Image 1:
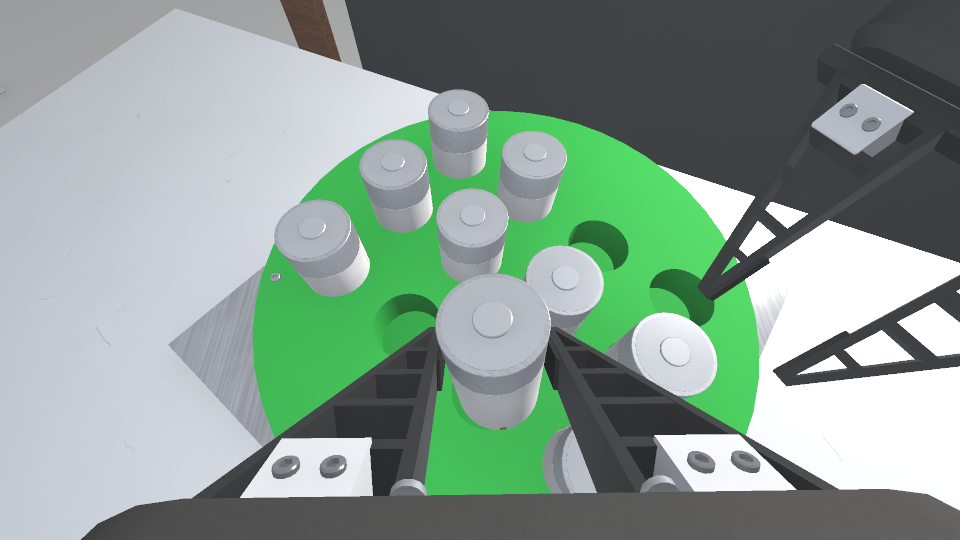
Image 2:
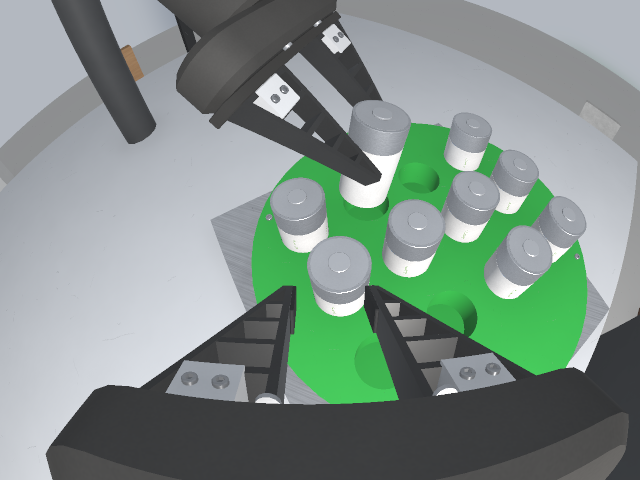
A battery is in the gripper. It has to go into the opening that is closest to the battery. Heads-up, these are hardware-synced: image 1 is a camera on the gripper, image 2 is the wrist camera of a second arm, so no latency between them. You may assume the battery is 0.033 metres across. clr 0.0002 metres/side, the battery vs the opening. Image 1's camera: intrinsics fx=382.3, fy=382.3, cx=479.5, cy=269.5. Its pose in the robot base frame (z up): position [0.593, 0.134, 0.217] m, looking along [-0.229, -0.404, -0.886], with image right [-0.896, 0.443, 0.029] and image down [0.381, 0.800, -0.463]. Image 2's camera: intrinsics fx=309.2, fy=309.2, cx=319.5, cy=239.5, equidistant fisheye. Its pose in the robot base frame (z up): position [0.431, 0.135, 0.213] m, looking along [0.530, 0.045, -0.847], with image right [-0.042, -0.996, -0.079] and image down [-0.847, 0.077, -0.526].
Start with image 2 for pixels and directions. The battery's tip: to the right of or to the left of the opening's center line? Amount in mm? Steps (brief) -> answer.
Tip at (362, 189), opening at (366, 202)
Gap along the axis ≈ 16.4 mm
Pushed straight in, it lands at (362, 204)
Its miss has a component of 4.0 px left
Scale that way ≈ 1.38 px/mm
Offset = 4.0 / 1.38 = 2.9 mm
Answer: Left, 2.9 mm
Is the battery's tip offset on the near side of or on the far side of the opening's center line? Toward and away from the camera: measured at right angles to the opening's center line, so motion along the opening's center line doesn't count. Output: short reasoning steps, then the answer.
Tip at (362, 189), opening at (366, 202)
Gap along the axis ≈ 16.4 mm
Pushed straight in, it lands at (362, 204)
Its miss has a component of 2.8 px to the near side
Scale that way ≈ 1.08 px/mm
Offset = 2.8 / 1.08 = 2.6 mm
Answer: Near side
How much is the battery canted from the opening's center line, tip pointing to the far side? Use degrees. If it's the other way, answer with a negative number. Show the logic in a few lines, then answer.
If it were straight, the battery would be seen about 41° from end-on
It's seen about 45° from end-on
Its rear end leans 45 - 41 = 4° to the far side, so its tip points to the near side
Answer: -4
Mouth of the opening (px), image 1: (488, 390)
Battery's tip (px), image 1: (497, 388)
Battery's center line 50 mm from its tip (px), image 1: (493, 336)
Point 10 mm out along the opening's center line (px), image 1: (489, 386)
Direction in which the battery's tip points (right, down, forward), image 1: [0.06, 0.57, 0.82]
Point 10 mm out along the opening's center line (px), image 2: (366, 193)
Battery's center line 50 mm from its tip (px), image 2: (378, 130)
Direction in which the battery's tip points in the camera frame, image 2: [-0.08, 0.55, 0.83]
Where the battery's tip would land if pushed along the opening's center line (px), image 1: (495, 395)
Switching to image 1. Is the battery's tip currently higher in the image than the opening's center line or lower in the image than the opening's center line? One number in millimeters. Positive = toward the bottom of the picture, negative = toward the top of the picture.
2.0
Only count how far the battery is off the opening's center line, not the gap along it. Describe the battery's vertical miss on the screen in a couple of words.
Too far down
